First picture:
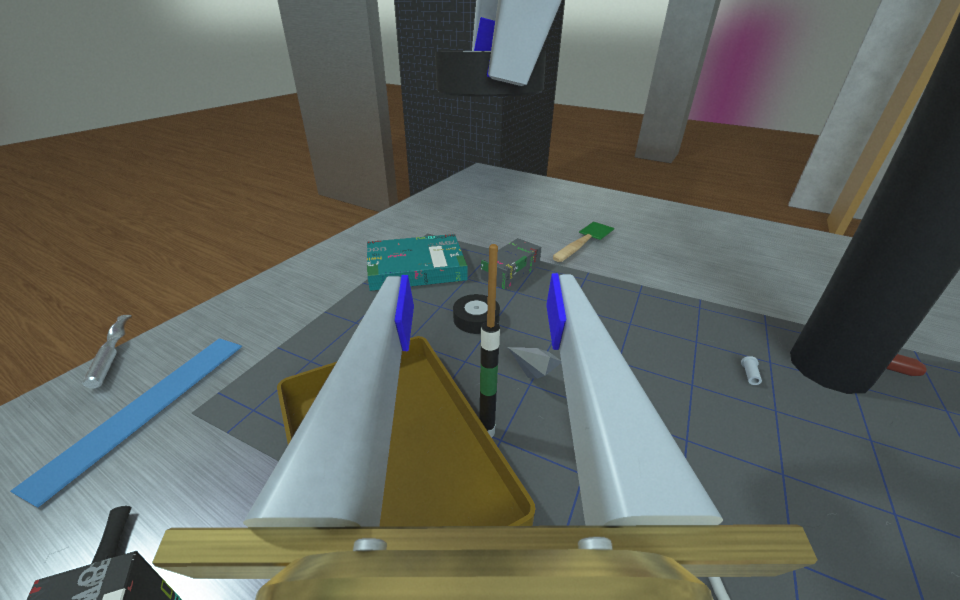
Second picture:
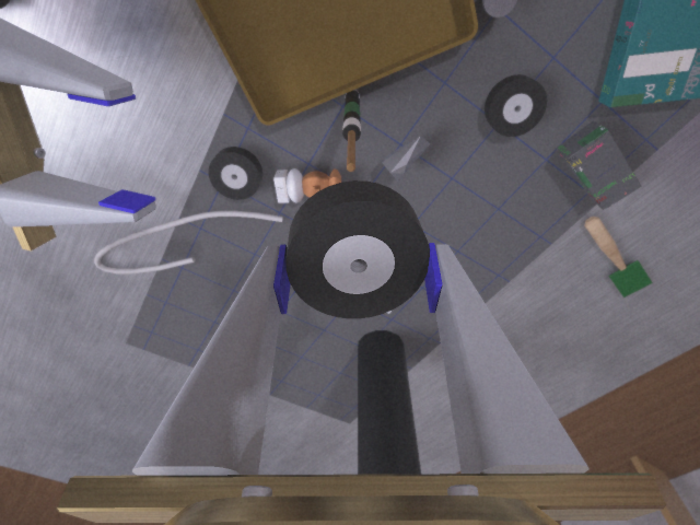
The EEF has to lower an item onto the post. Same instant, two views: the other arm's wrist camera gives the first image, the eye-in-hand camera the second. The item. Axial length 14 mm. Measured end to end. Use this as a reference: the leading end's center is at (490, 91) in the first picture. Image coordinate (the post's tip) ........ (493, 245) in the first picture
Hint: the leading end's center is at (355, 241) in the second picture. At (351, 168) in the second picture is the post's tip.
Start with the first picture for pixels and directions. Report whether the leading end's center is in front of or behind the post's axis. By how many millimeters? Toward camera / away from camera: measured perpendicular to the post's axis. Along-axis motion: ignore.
Behind, 1.4 mm
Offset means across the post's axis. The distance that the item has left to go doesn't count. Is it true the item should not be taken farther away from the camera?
Yes
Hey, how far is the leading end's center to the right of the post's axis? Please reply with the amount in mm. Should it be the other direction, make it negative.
-3.7
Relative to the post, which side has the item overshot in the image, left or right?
Left
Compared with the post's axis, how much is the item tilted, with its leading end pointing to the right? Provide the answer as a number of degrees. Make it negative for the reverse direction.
1
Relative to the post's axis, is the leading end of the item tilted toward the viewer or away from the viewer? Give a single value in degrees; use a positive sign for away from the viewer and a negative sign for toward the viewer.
-4
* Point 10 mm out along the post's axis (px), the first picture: (494, 226)
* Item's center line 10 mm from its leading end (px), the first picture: (490, 63)
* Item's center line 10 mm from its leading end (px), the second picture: (357, 258)
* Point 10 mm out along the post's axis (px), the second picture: (350, 176)
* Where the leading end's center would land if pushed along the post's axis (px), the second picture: (355, 161)
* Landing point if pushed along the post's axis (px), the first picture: (486, 243)
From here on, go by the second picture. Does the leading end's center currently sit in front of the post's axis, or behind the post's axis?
In front
